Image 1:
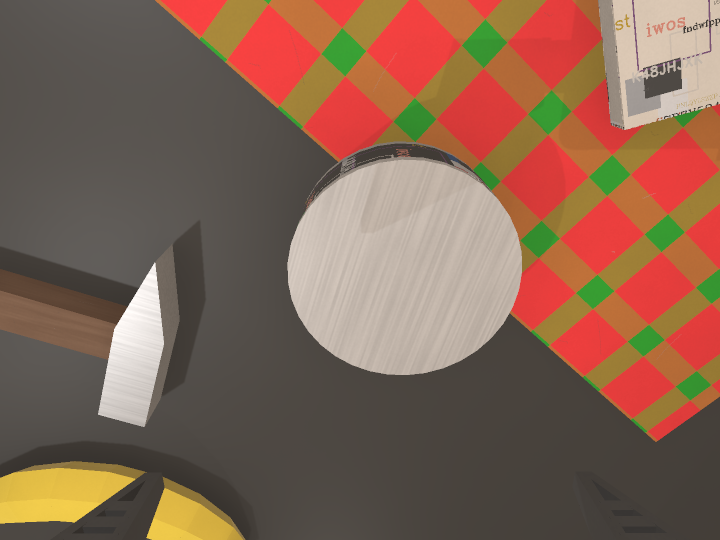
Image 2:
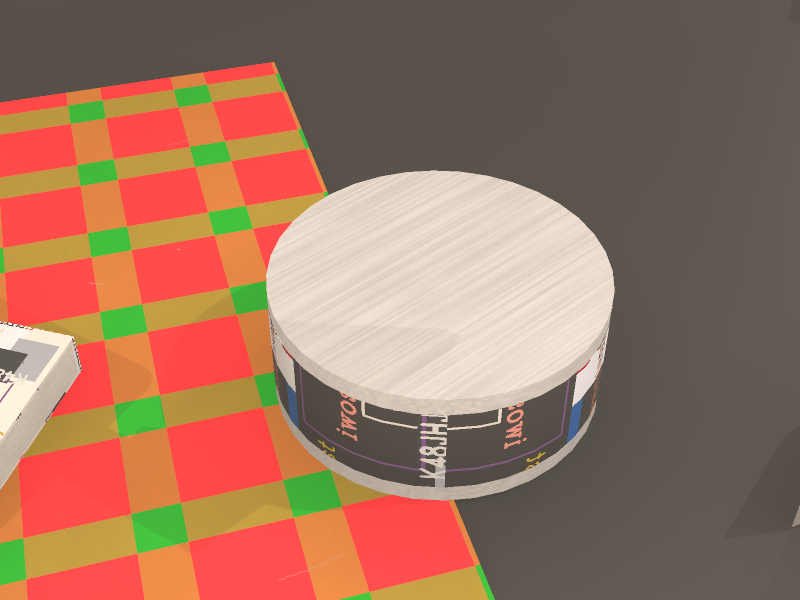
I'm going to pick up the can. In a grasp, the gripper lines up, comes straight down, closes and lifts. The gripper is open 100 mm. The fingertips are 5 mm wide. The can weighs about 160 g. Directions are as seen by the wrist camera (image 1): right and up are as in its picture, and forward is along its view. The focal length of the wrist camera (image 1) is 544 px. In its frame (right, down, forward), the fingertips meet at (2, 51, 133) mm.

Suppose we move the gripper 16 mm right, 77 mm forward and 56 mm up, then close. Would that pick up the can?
Yes.

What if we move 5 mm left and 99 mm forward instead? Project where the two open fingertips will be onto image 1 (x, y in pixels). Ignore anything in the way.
(236, 390) and (471, 389)

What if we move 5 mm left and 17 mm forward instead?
(165, 455) and (529, 455)
